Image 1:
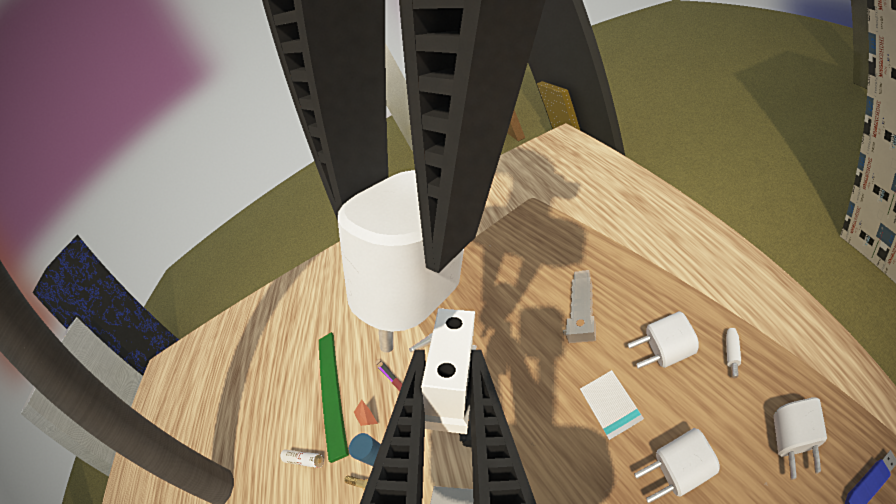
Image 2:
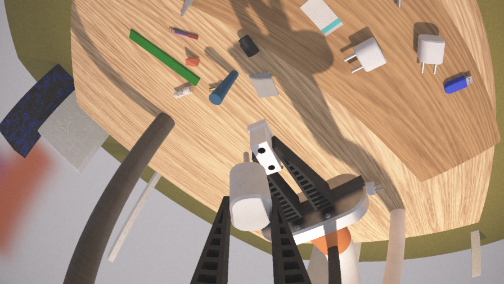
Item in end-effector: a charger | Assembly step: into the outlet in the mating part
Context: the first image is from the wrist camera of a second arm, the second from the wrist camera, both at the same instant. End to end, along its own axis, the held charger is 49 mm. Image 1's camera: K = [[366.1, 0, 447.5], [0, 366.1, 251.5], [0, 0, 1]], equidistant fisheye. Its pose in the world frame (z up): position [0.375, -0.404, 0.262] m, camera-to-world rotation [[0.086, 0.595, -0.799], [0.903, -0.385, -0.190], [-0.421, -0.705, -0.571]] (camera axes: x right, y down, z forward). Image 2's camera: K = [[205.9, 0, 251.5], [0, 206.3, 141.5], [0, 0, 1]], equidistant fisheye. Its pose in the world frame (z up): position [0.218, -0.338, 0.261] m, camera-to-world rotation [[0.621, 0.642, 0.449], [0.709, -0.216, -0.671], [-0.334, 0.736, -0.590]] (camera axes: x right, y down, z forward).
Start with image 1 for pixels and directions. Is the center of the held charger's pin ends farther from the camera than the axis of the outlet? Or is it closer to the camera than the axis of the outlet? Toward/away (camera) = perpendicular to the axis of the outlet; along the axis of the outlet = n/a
farther
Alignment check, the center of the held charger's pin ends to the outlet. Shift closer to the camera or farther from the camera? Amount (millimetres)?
closer, 7.0 mm
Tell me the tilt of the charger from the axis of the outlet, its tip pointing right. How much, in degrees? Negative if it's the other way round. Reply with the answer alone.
-5
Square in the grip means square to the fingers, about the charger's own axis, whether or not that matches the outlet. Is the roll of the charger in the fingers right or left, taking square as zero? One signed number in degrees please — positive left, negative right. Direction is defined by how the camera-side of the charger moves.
-1
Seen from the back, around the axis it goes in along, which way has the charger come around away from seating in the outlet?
Clockwise
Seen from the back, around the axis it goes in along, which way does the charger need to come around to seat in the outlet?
Counterclockwise
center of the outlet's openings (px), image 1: (450, 345)
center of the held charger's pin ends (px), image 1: (405, 330)
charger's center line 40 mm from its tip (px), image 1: (406, 228)
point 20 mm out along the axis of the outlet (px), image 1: (450, 301)
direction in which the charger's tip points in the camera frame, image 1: [-0.09, 0.79, 0.61]
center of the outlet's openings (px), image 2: (266, 159)
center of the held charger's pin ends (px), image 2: (246, 163)
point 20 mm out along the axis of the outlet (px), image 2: (268, 178)
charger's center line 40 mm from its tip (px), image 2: (250, 204)
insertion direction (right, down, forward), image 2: [-0.01, -0.59, 0.80]
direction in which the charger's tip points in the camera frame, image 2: [-0.08, -0.55, 0.83]
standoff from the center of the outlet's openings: 0.8 mm
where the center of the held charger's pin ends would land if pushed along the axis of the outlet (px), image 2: (246, 163)
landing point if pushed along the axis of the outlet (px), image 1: (405, 331)
